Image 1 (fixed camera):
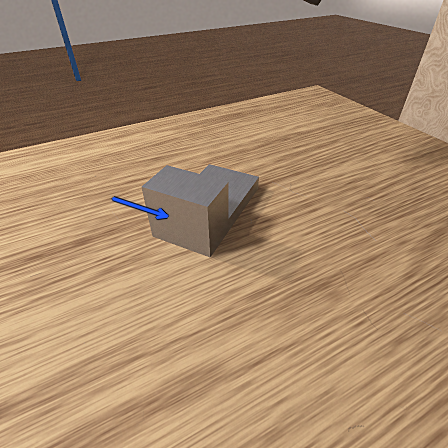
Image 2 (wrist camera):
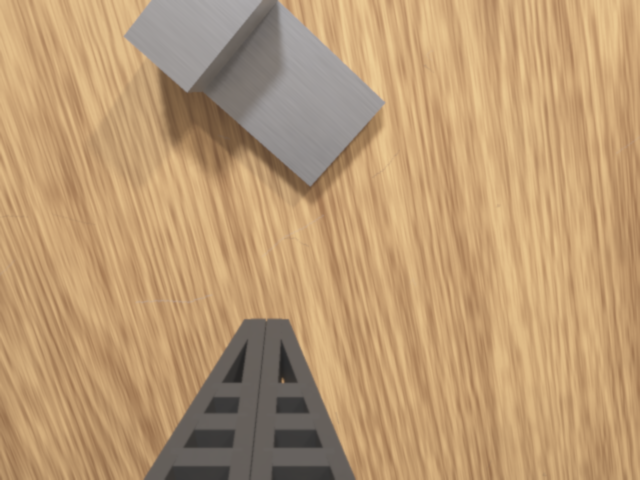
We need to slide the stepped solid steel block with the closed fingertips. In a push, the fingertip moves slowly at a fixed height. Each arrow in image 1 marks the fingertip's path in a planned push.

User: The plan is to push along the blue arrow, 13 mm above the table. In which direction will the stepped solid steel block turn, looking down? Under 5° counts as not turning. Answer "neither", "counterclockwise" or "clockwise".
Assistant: counterclockwise

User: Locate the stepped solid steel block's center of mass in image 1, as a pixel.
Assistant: (200, 204)
